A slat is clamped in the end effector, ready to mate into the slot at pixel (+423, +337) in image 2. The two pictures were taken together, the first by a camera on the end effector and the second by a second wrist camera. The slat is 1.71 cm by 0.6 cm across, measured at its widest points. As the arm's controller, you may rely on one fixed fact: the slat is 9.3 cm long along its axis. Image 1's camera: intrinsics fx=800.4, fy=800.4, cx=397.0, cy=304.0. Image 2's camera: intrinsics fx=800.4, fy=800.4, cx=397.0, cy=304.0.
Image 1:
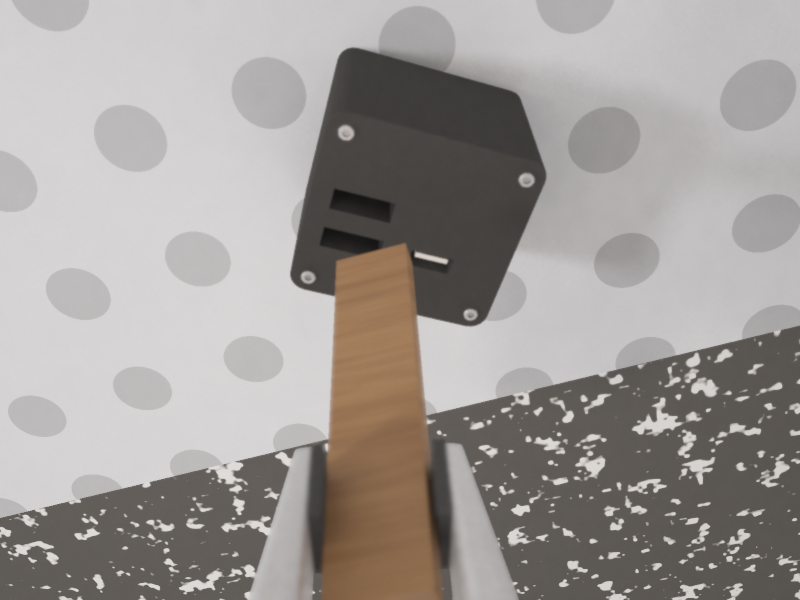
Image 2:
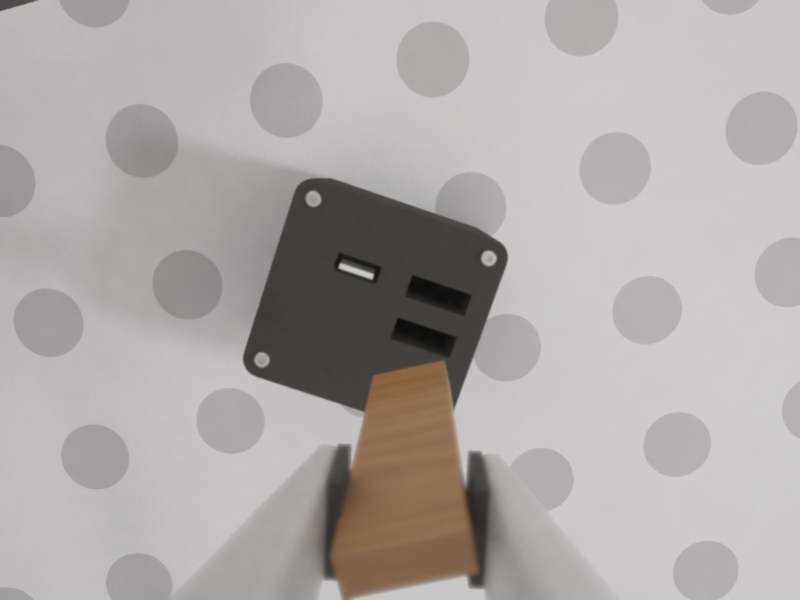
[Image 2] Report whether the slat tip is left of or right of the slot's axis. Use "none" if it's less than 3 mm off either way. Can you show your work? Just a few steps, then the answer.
Tip at (411, 379), slot at (423, 337)
Gap along the axis ≈ 34.1 mm
Pushed straight in, it lands at (408, 349)
Its miss has a component of 15.1 px left
Scale that way ≈ 3.6 px/mm
Offset = 15.1 / 3.6 = 4.2 mm
Answer: left
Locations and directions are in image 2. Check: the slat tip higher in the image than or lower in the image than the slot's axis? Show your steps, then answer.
Tip at (411, 379), slot at (423, 337)
Gap along the axis ≈ 34.1 mm
Pushed straight in, it lands at (408, 349)
Its miss has a component of 11.3 px down in the image
Scale that way ≈ 3.52 px/mm
Offset = 11.3 / 3.52 = 3.2 mm
Answer: lower
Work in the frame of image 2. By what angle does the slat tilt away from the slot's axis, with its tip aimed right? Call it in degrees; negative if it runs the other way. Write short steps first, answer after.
Tip at (411, 379)
50 mm back along its center line: (408, 448)
If it were straight, that would be at (418, 452)
The difference has a component of 9.2 px left
At about 5.73 px/mm, that's 9.2 / 5.73 = 1.6 mm
Its back end leans asin(1.6 / 50) = 2° that way, so its tip points right
Answer: 2
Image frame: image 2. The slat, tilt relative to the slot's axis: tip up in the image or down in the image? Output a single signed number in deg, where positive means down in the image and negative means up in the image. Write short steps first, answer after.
Tip at (411, 379)
50 mm back along its center line: (408, 448)
If it were straight, that would be at (418, 452)
The difference has a component of 3.1 px up in the image
At about 5.49 px/mm, that's 3.1 / 5.49 = 0.6 mm
Its back end leans asin(0.6 / 50) = 1° that way, so its tip points down in the image
Answer: 1
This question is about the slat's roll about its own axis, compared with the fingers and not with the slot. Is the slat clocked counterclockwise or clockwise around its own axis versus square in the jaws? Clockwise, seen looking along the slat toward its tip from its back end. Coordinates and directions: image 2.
counterclockwise
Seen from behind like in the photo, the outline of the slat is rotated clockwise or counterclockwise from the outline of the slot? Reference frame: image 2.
counterclockwise
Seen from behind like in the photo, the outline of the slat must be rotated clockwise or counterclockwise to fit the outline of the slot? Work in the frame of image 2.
clockwise
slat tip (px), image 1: (374, 261)
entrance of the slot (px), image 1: (362, 206)
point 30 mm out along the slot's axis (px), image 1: (358, 264)
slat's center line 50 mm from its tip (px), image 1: (378, 405)
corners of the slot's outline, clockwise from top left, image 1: (334, 188), (396, 203), (389, 223), (328, 208)
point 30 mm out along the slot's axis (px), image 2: (428, 362)
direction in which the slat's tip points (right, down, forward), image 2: [0.03, -0.15, 0.99]
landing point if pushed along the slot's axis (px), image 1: (376, 195)
